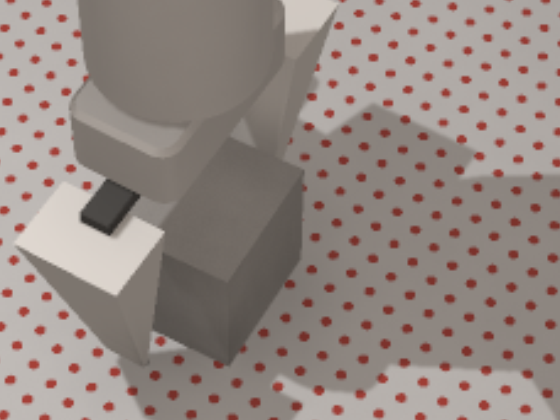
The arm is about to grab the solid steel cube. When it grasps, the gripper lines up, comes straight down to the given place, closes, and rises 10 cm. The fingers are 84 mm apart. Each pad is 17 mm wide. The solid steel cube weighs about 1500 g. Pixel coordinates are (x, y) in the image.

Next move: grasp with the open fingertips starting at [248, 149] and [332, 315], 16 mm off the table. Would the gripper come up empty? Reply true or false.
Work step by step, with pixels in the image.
Way in: clear.
The fingers overlap it by 41 mm from their tips.
They meet a corner or a slope.
That's too steep for friction to hold.
Answer: true
